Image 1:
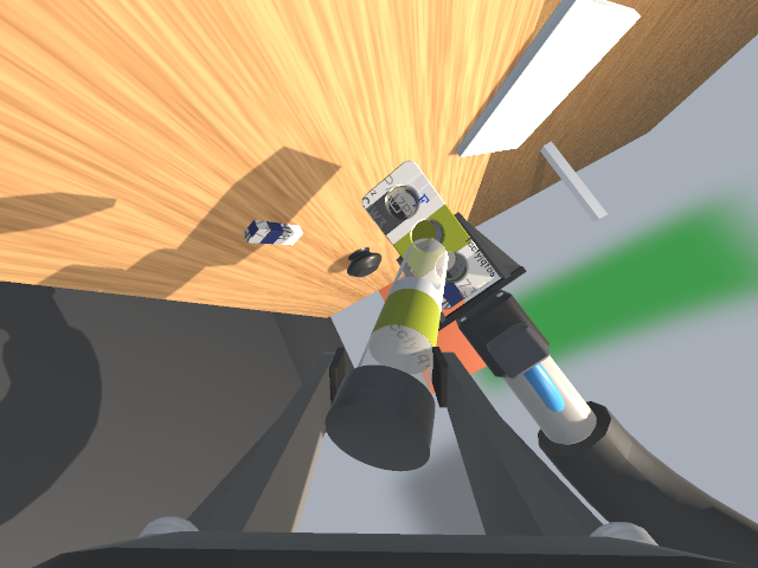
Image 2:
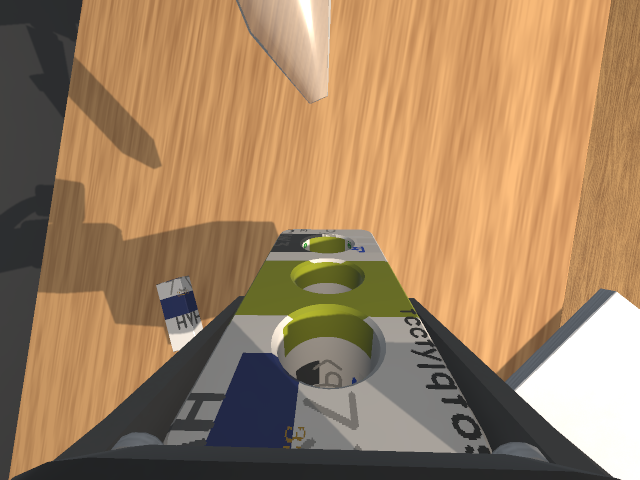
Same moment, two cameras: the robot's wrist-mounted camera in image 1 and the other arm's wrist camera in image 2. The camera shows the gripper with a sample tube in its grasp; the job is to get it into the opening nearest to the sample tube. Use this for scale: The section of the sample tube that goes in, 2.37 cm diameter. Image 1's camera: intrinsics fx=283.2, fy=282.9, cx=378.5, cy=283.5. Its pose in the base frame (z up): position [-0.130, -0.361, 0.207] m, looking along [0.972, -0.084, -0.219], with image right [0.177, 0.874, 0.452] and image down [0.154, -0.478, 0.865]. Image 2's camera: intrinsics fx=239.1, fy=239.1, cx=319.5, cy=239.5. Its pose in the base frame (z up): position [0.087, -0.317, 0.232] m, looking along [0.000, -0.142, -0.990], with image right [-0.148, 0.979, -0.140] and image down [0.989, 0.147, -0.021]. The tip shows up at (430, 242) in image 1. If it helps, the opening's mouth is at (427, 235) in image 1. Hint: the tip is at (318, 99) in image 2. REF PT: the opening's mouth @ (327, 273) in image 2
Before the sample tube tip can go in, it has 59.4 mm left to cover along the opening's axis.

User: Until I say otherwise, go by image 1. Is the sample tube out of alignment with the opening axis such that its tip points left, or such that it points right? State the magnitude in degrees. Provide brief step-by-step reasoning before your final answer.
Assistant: Tip at (430, 242)
50 mm back along its center line: (419, 284)
If it were straight, that would be at (441, 250)
The difference has a component of 20.0 px left
At about 2.15 px/mm, that's 20.0 / 2.15 = 9.3 mm
Its rear end leans asin(9.3 / 50) = 11° that way, so its tip points right
Answer: 11 degrees right
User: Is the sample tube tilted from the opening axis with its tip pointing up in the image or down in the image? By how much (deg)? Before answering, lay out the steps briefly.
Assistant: Tip at (430, 242)
50 mm back along its center line: (419, 284)
If it were straight, that would be at (441, 250)
The difference has a component of 35.4 px down in the image
At about 2.1 px/mm, that's 35.4 / 2.1 = 16.9 mm
Its rear end leans asin(16.9 / 50) = 20° that way, so its tip points up in the image
Answer: 20 degrees up
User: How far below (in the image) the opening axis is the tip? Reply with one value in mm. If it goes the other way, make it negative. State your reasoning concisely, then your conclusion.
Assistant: Tip at (430, 242), opening at (427, 235)
Gap along the axis ≈ 59.4 mm
Pushed straight in, it lands at (424, 237)
Its miss has a component of 2.0 px down in the image
Scale that way ≈ 1.22 px/mm
Offset = 2.0 / 1.22 = 1.6 mm
Answer: 1.6
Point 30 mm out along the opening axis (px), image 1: (431, 237)
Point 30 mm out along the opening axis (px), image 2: (328, 196)
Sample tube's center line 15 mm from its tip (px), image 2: (299, 41)
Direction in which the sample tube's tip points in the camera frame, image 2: [0.36, 0.82, 0.45]
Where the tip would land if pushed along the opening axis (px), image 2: (319, 273)
